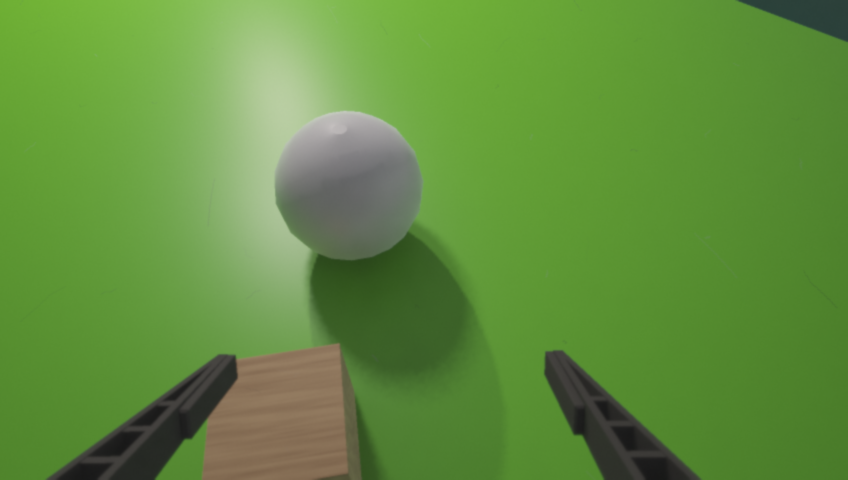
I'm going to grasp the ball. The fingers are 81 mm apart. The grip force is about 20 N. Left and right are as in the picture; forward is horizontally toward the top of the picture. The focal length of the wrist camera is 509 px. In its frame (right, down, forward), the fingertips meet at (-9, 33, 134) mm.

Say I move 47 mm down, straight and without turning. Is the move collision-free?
No

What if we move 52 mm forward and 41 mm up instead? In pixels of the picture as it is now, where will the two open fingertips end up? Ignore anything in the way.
(235, 116) and (542, 112)

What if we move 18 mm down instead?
(256, 392) and (533, 388)
